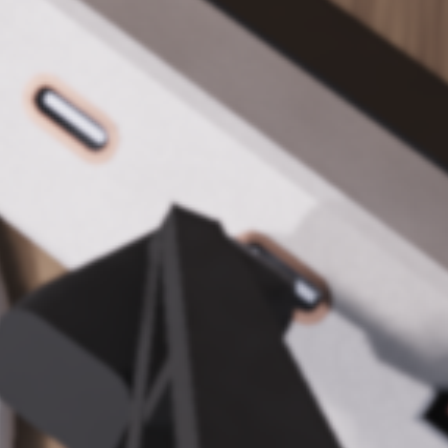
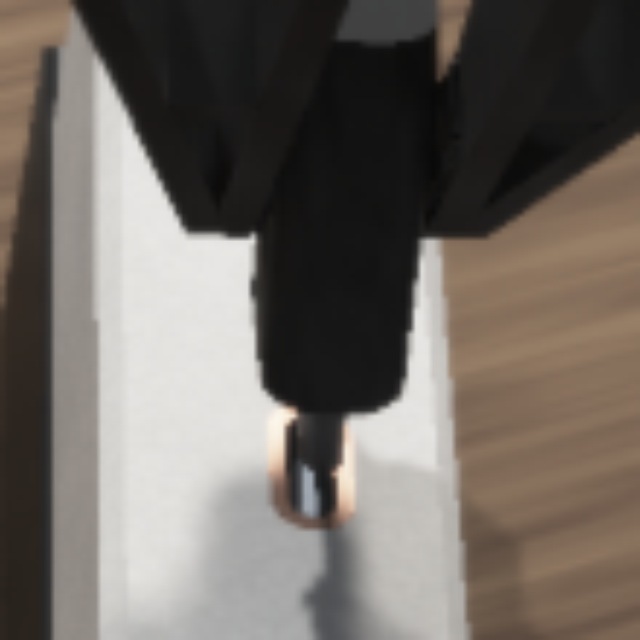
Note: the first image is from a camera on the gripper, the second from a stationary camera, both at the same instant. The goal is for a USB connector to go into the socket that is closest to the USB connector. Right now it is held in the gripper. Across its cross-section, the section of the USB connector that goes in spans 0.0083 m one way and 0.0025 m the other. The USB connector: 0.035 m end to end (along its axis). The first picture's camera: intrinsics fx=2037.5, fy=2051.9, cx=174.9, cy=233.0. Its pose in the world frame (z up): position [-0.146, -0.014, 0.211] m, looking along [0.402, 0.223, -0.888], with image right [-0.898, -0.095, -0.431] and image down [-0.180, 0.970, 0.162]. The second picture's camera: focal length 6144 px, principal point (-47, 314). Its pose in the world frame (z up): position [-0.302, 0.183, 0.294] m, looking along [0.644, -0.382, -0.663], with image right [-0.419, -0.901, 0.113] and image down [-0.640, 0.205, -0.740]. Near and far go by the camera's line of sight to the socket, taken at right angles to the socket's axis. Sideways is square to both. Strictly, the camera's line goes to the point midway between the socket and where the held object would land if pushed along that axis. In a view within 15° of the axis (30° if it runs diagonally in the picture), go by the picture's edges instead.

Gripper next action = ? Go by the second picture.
Tilt the USB connector's tail end 4° to the right, pivoting on its tip. Turn it 2° clockwise, as seen from its tail end. Move the USB connector 2 mm nearer to the camera. Then slide it straight in.
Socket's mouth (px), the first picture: (279, 277)
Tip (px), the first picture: (258, 266)
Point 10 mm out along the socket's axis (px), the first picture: (233, 299)
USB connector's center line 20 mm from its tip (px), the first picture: (150, 329)
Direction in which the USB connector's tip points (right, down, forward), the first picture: [0.46, -0.23, 0.86]
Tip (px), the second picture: (317, 427)
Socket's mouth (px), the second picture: (310, 466)
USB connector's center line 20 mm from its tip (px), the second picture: (344, 170)
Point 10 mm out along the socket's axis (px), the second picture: (337, 340)
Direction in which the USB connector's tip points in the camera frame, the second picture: [-0.04, 0.74, 0.68]
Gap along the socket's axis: 2 mm
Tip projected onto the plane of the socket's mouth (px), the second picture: (313, 446)
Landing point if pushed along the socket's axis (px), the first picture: (265, 262)
